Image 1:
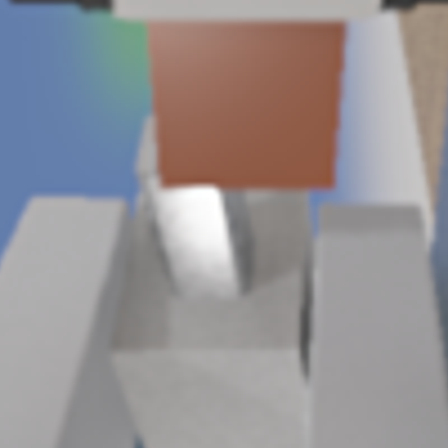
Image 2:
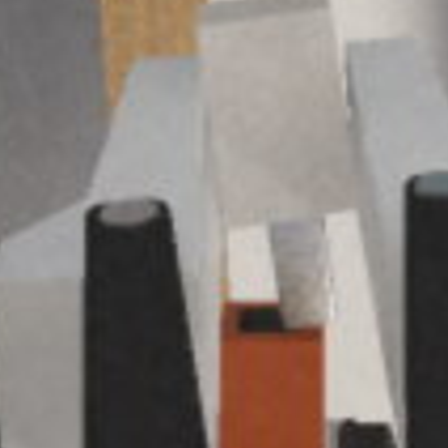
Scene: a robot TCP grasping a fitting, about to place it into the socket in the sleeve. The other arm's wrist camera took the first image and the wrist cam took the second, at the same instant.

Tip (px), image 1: (183, 141)
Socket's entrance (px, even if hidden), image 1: (246, 130)
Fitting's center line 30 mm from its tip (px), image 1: (242, 386)
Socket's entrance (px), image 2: (271, 319)
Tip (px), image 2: (310, 316)
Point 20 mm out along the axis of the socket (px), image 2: (267, 141)
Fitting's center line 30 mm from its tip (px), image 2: (269, 46)
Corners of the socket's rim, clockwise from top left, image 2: (242, 307), (304, 307), (301, 332), (236, 332)
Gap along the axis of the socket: 1 mm
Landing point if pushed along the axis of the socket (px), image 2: (310, 321)
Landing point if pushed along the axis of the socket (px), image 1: (183, 135)
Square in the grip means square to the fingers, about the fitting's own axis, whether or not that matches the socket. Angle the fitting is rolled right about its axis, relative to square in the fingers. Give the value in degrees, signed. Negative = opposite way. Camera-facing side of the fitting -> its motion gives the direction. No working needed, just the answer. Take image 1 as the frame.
0
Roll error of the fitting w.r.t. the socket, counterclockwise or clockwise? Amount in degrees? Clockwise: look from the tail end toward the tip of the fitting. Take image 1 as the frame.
Counterclockwise, 4°
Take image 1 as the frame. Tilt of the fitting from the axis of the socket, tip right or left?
Left
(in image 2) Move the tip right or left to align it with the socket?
Left
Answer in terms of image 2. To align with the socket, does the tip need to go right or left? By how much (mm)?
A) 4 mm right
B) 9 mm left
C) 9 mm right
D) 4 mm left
D
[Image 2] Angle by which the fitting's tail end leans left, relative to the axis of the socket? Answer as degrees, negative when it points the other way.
7
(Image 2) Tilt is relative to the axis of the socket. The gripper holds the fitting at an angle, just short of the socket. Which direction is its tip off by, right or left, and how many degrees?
Right, 7 degrees
